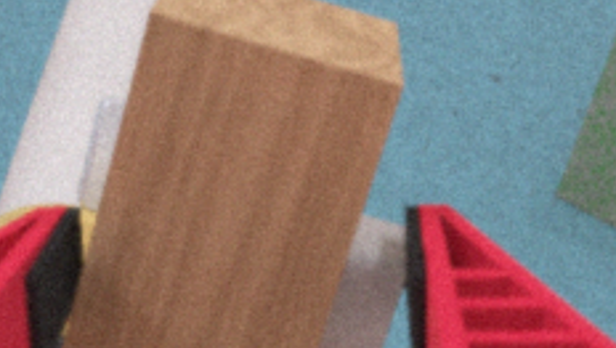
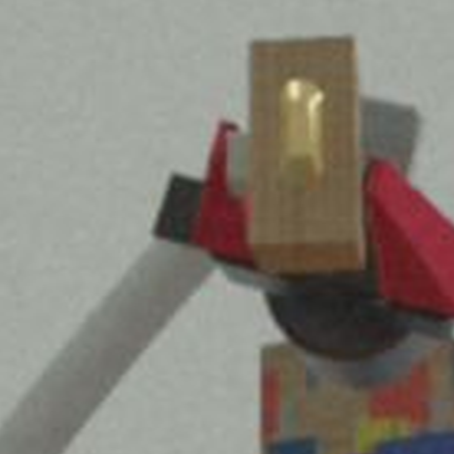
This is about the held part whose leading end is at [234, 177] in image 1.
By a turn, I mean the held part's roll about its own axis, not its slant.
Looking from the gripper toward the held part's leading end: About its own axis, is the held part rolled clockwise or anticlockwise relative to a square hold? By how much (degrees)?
Clockwise, 17°
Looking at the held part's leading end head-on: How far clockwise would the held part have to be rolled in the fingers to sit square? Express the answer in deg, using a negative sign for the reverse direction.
17
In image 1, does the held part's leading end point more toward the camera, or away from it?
Away
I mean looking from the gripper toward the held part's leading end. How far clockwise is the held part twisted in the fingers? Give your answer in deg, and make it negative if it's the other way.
17
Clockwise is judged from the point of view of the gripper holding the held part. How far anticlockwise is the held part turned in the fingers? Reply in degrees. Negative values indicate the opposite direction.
-17
